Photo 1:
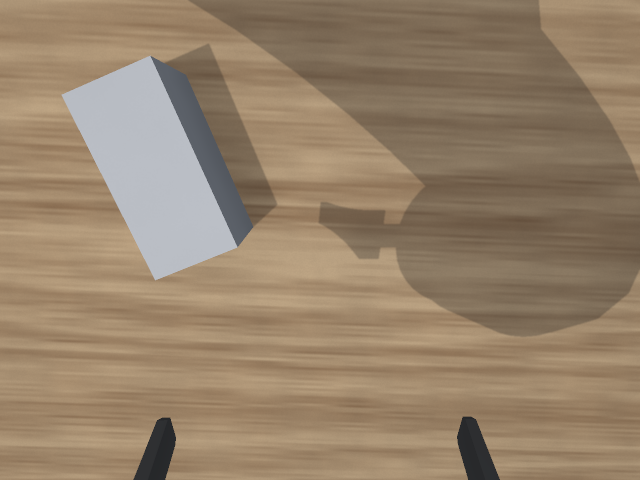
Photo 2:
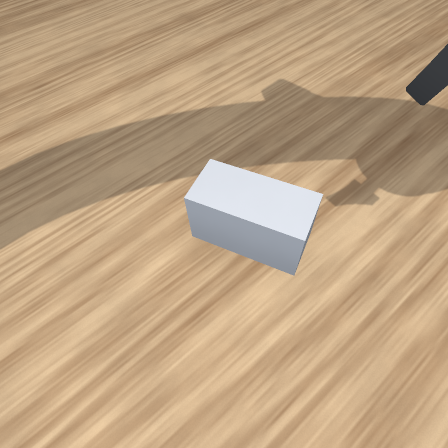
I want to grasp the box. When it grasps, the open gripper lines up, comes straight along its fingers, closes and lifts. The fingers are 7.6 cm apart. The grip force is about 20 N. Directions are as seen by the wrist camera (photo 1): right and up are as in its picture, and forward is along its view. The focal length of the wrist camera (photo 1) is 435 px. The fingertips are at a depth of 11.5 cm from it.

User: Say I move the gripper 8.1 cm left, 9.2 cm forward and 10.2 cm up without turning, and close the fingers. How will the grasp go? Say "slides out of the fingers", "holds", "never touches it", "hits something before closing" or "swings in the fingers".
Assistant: holds

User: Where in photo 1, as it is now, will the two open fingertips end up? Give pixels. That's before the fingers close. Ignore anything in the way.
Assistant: [67, 130] and [227, 130]

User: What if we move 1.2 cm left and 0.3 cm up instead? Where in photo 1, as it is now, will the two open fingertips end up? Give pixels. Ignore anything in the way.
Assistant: [128, 418] and [415, 417]

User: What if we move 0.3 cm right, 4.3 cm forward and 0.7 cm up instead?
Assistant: [220, 358] and [430, 358]

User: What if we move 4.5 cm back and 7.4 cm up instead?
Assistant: [79, 87] and [548, 88]

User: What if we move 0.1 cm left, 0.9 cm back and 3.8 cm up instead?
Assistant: [155, 288] and [467, 288]
